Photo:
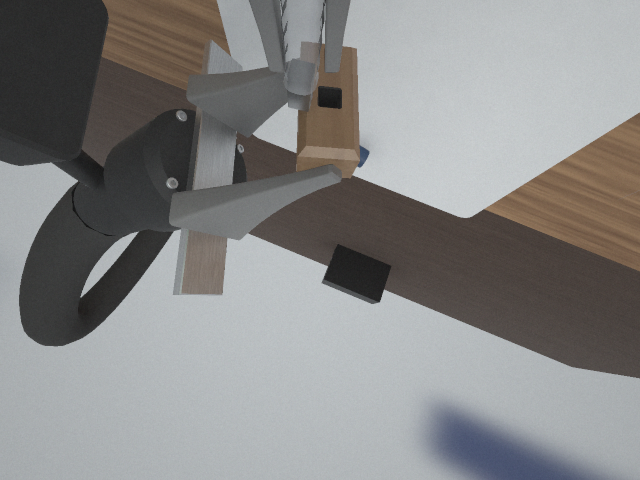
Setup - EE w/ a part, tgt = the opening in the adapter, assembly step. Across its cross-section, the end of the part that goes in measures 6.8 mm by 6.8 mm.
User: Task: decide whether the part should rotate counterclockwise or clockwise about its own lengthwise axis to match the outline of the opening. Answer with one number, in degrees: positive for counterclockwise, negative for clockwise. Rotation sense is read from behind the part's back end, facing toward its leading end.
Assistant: +10

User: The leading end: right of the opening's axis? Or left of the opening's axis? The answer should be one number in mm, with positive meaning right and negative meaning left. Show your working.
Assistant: Leading end at (300, 101), opening at (329, 97)
Gap along the axis ≈ 0.4 mm
Pushed straight in, it lands at (300, 102)
Its miss has a component of 28.4 px left
Scale that way ≈ 3.08 px/mm
Offset = 28.4 / 3.08 = 9.2 mm
Answer: -9.2

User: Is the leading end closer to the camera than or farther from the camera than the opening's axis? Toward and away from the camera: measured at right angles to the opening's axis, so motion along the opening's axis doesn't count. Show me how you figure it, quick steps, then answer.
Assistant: Leading end at (300, 101), opening at (329, 97)
Gap along the axis ≈ 0.4 mm
Pushed straight in, it lands at (300, 102)
Its miss has a component of 10.8 px closer to the camera
Scale that way ≈ 2.61 px/mm
Offset = 10.8 / 2.61 = 4.1 mm
Answer: closer

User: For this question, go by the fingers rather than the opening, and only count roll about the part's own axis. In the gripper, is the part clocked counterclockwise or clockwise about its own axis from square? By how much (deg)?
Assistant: 10 degrees clockwise

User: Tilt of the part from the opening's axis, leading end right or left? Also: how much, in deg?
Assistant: 2 degrees right

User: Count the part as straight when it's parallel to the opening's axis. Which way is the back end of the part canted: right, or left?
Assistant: It's canted left.

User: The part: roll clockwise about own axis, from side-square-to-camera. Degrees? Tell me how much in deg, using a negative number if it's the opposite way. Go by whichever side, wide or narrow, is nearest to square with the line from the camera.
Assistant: +10

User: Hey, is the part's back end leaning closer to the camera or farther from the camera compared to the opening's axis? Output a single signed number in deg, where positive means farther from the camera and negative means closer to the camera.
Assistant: +2

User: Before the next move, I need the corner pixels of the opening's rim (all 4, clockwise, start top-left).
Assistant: (319, 86), (340, 89), (340, 108), (318, 105)

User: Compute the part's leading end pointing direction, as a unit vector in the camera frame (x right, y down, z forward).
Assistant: [-0.10, 0.26, 0.96]

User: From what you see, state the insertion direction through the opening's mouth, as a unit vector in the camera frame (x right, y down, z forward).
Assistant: [-0.14, 0.23, 0.96]

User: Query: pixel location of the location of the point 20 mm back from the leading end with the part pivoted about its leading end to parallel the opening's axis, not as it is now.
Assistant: (304, 46)

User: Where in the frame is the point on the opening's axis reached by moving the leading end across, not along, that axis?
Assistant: (330, 96)

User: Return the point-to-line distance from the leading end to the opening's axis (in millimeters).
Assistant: 10.1
